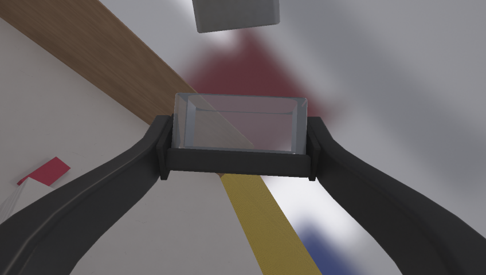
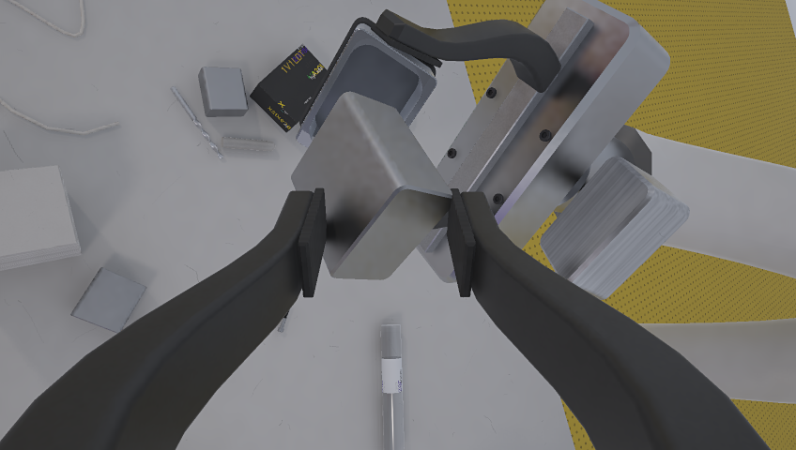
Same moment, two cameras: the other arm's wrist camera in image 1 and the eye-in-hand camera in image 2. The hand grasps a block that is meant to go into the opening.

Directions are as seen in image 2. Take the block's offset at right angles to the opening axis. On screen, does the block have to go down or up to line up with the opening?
Up

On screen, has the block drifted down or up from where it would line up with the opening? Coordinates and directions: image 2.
Down

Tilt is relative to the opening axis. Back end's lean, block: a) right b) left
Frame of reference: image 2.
a

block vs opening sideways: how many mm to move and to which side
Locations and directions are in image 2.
4.7 mm, right

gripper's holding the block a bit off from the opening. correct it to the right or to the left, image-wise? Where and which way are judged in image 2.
to the right

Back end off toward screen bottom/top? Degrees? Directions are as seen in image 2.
Toward screen bottom, 23°

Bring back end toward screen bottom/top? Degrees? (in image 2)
Toward screen top, 23°
